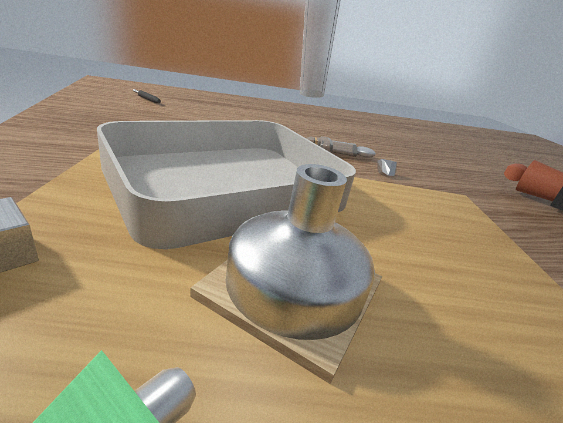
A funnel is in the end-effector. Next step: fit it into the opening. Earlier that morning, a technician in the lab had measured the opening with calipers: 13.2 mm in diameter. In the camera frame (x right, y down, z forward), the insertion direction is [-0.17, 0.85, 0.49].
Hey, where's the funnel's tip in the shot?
x=311, y=94
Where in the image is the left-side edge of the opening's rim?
x=305, y=170
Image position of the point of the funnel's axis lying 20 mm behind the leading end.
x=319, y=26
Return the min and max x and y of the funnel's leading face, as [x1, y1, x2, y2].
[299, 91, 323, 97]
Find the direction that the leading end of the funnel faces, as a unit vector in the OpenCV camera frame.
[-0.08, 0.83, 0.55]
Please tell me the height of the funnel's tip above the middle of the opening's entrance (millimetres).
28.2 mm
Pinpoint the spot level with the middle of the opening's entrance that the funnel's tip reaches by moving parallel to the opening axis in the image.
x=296, y=170
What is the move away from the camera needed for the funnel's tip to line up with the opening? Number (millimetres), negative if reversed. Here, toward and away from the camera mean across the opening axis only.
1.6
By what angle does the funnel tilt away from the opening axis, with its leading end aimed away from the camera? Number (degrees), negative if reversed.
4
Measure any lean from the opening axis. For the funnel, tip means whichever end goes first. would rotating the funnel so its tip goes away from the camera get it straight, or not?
no
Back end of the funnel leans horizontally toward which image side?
Left
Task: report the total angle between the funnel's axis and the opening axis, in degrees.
6 deg
